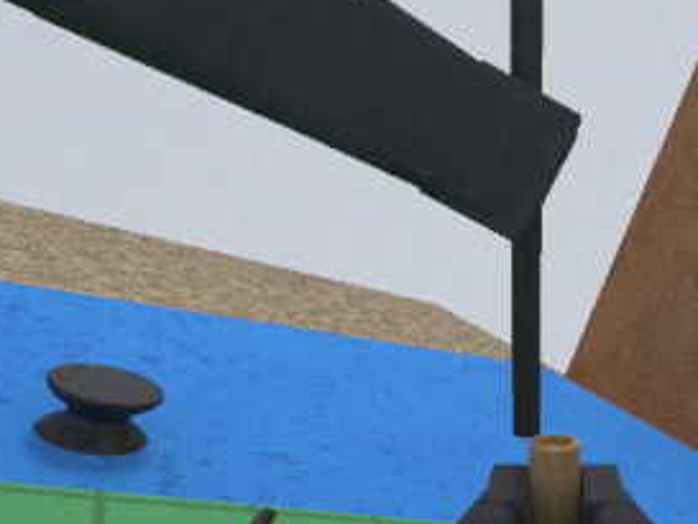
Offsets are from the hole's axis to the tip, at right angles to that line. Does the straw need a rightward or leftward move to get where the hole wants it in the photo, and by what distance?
Rightward, 4.7 mm
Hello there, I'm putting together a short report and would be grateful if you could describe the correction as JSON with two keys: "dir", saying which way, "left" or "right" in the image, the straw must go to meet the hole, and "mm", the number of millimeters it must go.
{"dir": "right", "mm": 4.7}
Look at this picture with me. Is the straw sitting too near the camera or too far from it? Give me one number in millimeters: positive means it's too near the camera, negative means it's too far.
-3.3 mm
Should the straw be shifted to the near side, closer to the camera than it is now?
Yes
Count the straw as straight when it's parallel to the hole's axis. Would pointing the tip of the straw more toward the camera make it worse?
No
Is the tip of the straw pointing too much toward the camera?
No
